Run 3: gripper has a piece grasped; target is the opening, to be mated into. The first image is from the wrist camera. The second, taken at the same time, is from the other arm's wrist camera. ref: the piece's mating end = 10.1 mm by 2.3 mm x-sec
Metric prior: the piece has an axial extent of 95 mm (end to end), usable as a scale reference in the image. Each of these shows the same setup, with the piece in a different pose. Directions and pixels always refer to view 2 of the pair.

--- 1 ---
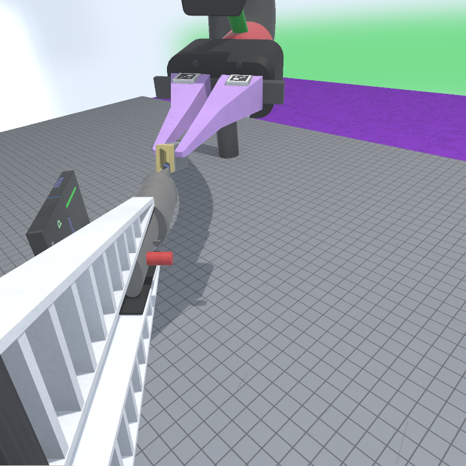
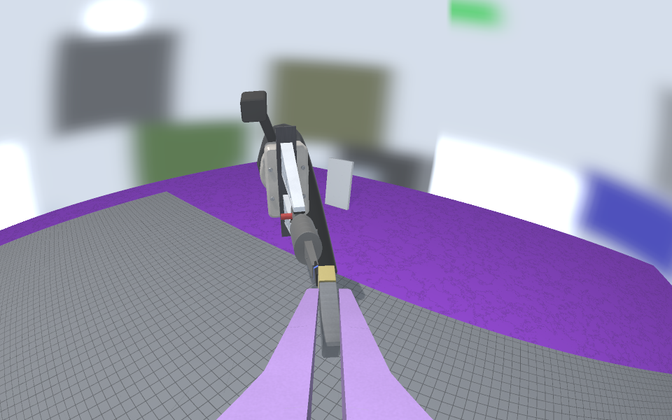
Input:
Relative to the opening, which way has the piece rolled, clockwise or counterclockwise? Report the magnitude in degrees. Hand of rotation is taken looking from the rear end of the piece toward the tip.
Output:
0°
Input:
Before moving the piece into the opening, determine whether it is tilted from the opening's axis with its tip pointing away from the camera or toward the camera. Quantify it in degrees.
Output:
15° toward
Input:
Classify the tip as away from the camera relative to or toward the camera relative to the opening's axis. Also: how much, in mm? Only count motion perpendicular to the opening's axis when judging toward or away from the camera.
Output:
5 mm away

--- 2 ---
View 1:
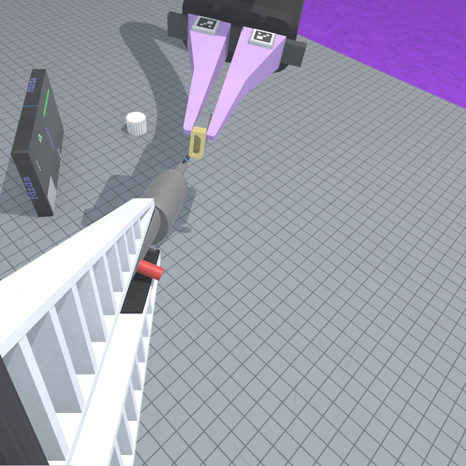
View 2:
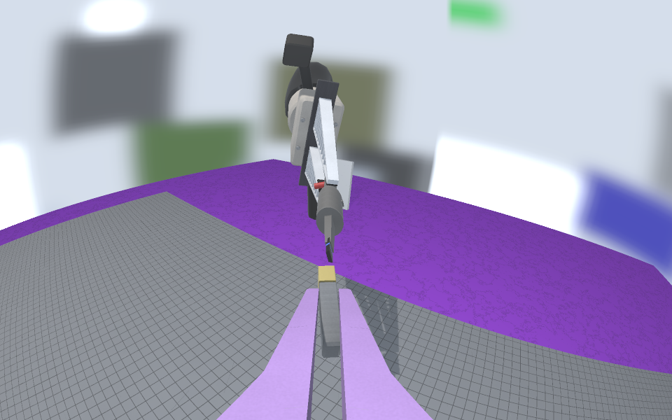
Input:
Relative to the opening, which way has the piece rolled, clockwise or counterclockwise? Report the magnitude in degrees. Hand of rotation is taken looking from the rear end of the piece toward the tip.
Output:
14° clockwise
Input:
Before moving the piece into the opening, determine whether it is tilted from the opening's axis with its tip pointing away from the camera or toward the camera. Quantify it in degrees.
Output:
4° toward
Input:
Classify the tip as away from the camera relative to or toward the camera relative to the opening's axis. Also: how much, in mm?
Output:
4 mm away

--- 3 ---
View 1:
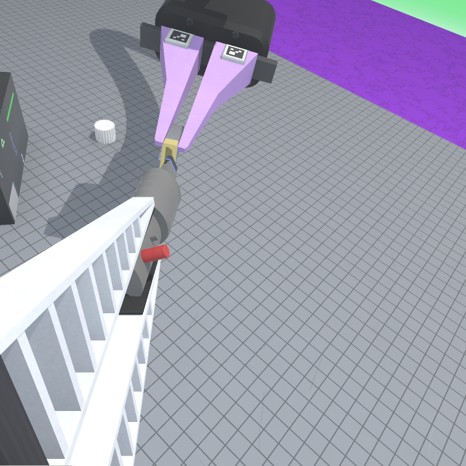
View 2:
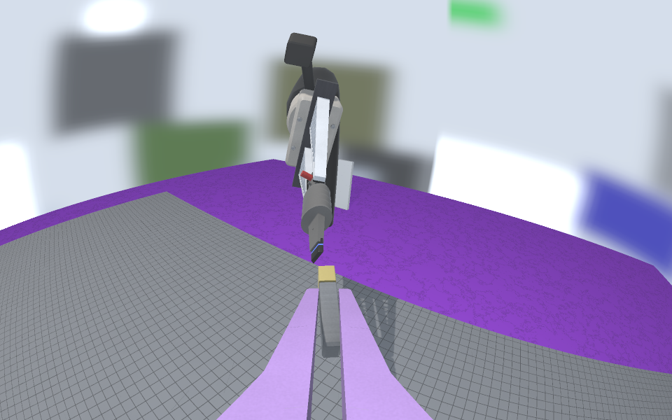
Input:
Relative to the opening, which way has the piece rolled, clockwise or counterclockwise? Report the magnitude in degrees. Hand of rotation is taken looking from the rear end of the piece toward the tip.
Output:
30° counterclockwise
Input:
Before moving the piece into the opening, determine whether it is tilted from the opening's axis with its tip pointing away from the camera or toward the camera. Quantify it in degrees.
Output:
4° toward
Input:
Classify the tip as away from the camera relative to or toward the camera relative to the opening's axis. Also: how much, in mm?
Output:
2 mm toward

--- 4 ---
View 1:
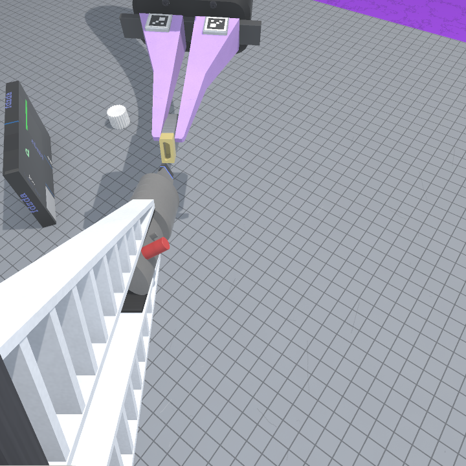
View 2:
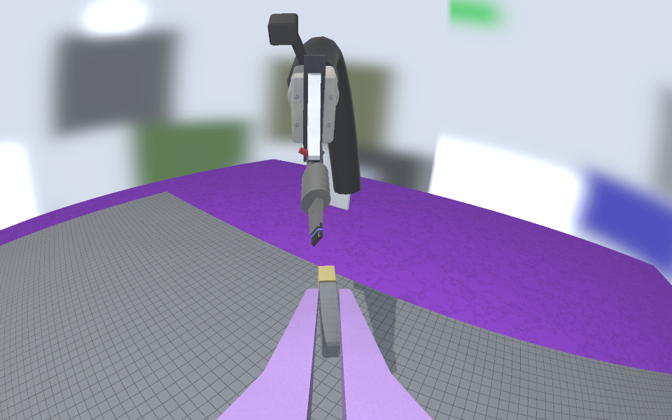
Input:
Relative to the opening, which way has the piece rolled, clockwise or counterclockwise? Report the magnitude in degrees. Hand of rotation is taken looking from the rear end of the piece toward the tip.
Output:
29° counterclockwise
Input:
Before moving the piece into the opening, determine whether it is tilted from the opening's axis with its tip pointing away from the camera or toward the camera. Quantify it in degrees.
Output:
7° away
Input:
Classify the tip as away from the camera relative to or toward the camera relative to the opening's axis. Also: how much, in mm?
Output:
1 mm toward
